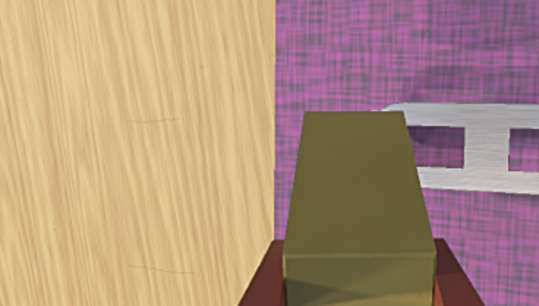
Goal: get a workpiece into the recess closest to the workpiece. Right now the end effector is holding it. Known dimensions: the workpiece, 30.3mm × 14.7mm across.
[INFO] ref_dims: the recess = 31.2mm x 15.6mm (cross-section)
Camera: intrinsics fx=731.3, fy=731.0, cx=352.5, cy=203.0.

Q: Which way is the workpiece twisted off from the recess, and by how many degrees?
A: Clockwise, 2°
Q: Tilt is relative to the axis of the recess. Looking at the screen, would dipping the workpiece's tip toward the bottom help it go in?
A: Yes
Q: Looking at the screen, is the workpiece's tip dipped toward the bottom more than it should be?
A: No
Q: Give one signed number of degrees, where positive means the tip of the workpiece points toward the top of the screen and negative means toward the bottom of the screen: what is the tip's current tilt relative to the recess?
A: 21
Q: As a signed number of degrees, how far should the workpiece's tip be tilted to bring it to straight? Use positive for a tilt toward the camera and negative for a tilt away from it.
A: +20°
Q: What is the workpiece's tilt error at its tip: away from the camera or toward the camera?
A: The tip is off by 20° away from the camera.
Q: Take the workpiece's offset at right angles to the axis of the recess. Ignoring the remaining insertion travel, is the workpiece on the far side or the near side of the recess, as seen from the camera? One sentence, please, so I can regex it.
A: It is on the far side.
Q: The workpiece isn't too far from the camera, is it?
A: Yes, it is.
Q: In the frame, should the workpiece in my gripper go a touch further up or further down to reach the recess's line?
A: down
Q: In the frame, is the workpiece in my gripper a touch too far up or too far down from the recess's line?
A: up
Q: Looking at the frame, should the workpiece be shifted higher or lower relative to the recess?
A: Lower
